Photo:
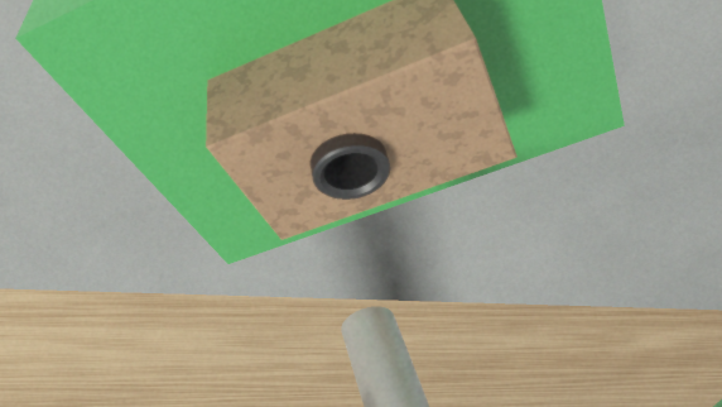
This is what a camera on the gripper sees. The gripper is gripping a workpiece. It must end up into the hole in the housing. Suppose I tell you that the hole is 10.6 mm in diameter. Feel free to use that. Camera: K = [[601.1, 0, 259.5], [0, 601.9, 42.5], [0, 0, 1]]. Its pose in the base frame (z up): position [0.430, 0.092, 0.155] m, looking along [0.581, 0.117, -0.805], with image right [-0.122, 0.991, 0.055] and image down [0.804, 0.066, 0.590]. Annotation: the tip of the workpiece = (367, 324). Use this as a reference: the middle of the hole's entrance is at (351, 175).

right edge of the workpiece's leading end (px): (394, 316)
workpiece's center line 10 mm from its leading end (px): (387, 380)
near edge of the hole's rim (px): (348, 156)
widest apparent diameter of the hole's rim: 55 px
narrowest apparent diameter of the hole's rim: 36 px
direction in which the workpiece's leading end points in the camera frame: [-0.16, -0.52, 0.84]
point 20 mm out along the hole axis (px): (373, 267)
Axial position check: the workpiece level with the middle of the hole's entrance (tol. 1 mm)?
no
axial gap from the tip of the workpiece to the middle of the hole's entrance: 22.5 mm
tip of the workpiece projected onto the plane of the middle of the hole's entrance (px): (346, 218)
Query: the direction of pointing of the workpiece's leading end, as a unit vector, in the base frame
[0.09, -0.10, -0.99]
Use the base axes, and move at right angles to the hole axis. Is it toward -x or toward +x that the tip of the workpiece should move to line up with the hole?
-x
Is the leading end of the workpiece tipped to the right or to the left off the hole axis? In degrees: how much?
left, 7°
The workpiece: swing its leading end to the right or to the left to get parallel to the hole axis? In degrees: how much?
right, 7°
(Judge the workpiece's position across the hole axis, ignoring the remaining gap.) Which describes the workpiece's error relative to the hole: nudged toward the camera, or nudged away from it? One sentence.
It's nudged away from the camera.
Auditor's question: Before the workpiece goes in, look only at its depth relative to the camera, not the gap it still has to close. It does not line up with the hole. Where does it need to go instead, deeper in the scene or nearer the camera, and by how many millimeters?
Nearer the camera, 12.9 mm
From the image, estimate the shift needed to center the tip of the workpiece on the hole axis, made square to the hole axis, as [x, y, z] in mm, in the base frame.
[-13.1, -1.6, 0.0]
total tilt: 8°
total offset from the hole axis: 13.2 mm
